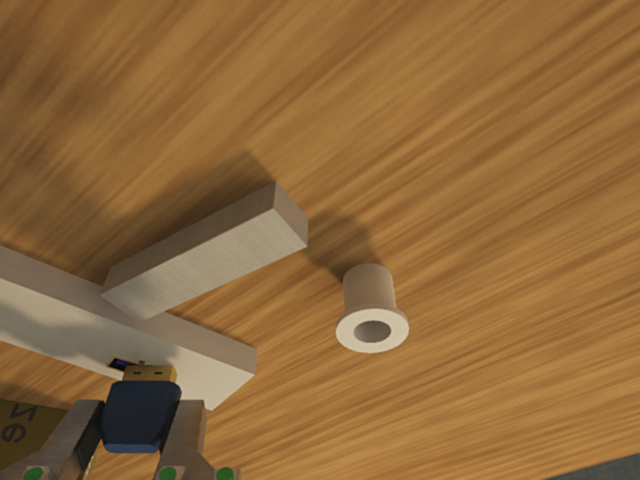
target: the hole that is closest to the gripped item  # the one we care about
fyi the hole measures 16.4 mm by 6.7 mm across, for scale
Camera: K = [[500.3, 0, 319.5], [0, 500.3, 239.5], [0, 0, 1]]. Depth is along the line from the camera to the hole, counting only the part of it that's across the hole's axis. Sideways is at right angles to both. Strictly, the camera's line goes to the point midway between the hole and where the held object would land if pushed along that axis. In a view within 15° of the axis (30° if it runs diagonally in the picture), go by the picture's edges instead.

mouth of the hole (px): (134, 369)
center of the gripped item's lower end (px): (152, 369)
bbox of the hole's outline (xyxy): [107, 357, 161, 381]
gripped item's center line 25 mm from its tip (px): (132, 442)
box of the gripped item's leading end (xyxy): [125, 364, 177, 374]
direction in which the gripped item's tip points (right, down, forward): [0.01, -0.70, 0.71]
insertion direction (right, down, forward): [0.00, -0.69, 0.73]
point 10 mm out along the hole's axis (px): (126, 396)
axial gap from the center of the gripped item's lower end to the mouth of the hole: 0.3 mm
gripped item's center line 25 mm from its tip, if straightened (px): (132, 441)
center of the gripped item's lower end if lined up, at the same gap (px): (134, 370)
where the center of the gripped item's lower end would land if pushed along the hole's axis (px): (152, 369)

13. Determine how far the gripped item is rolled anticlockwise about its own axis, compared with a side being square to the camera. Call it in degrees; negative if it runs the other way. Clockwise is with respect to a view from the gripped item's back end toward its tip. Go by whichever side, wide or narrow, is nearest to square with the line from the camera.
21

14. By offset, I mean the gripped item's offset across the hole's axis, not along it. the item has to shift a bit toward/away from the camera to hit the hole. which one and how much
away, 2.7 mm

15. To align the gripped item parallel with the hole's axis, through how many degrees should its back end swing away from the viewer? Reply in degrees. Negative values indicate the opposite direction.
-2

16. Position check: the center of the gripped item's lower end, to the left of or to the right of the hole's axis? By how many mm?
right, 5.6 mm

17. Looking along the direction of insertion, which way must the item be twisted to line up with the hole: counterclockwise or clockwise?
clockwise
